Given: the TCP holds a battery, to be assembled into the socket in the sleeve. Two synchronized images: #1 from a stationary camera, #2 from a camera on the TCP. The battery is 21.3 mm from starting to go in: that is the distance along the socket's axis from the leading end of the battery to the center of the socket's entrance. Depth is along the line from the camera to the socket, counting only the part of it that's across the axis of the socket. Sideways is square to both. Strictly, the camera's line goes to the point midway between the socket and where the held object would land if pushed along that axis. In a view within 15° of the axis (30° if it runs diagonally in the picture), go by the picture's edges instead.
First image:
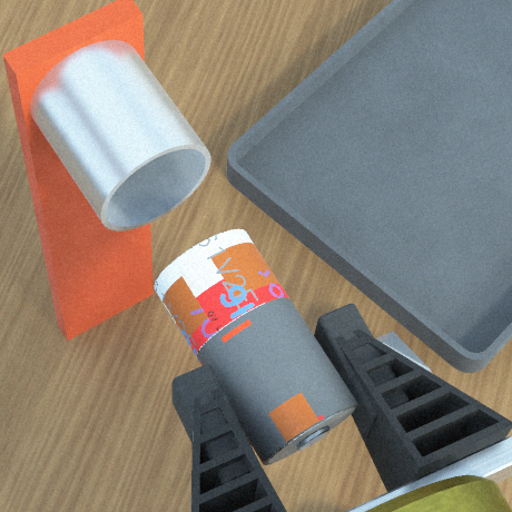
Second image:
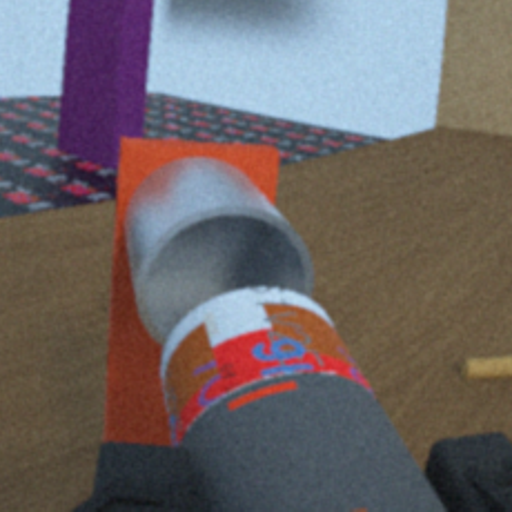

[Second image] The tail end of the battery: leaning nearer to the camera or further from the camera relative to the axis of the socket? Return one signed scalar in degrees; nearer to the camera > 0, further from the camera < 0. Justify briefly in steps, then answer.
If it were straight, the battery would be seen about 33° from end-on
It's seen about 39° from end-on
Its tail end leans 39 - 33 = 6° further from the camera, so its leading end points nearer to the camera
=> -6

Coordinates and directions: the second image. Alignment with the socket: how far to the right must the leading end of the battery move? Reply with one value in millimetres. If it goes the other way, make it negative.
1.5

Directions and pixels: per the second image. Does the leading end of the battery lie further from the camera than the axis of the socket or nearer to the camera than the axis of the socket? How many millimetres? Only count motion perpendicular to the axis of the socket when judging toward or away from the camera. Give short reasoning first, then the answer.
The second image: leading end at [249, 359], socket at [227, 289]
The first image: leading end at [199, 259], socket at [156, 188]
Let g be the gap along the axis, d the offset away from the second image's camera, and s the offset to the right in the second image
s ≈ -1.5 mm
In the second image it looks 11.1 mm out along the axis: 0.46 g + 0.89 d + 0.01 s = 11.1
In the first image it looks 20.0 mm out along the axis: 0.9 g + 0.43 d - 0.09 s = 20.0
Solving: g = 21.4 mm, d = 1.4 mm
=> further, 1.4 mm
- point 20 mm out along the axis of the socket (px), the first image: [199, 250]
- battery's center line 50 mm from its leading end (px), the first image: [311, 435]
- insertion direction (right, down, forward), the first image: [-0.53, -0.76, 0.38]
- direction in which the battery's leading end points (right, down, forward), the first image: [-0.52, -0.81, 0.27]
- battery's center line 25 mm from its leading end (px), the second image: [293, 476]
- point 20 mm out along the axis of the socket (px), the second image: [253, 343]
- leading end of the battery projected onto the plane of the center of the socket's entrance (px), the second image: [222, 299]
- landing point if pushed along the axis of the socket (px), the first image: [154, 194]

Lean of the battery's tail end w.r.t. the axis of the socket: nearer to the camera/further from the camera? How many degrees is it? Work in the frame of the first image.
further, 6 deg

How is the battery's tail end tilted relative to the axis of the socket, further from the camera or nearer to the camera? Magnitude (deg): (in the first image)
further, 6 deg

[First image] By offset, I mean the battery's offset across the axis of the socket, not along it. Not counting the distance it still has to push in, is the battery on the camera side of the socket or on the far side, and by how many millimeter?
On the far side, 1.8 mm.

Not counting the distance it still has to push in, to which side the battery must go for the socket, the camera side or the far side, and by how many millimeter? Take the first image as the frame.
To the camera side, 1.8 mm.
